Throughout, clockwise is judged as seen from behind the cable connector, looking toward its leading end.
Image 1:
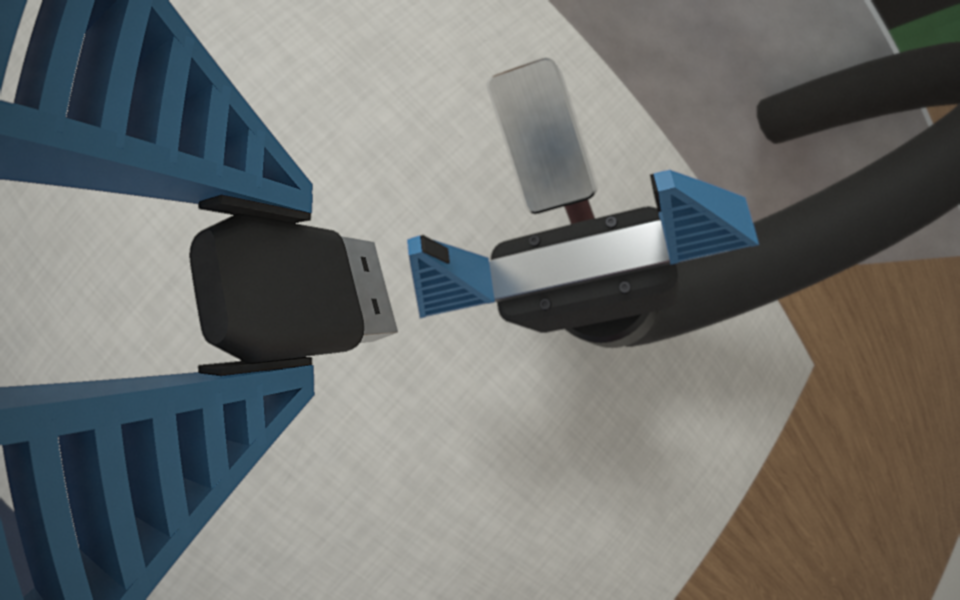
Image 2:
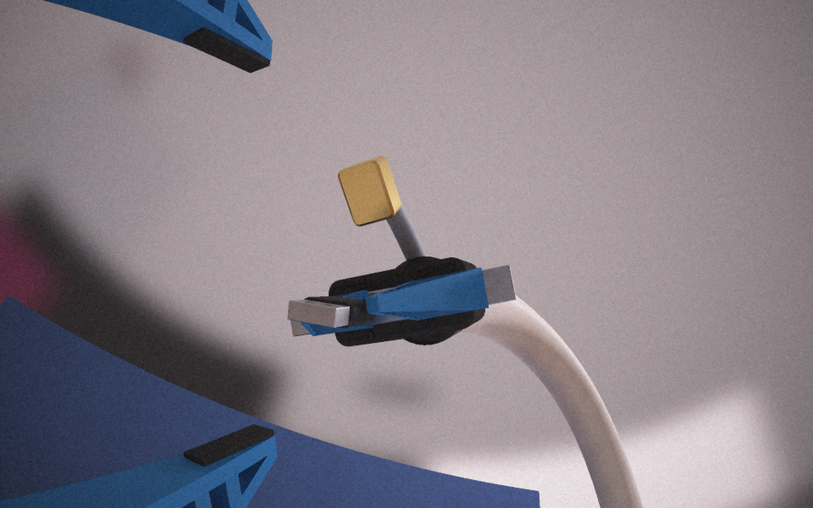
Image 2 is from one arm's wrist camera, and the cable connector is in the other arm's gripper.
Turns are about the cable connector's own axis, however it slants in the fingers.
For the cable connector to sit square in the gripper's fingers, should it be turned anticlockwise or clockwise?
clockwise

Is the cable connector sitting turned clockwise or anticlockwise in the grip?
anticlockwise
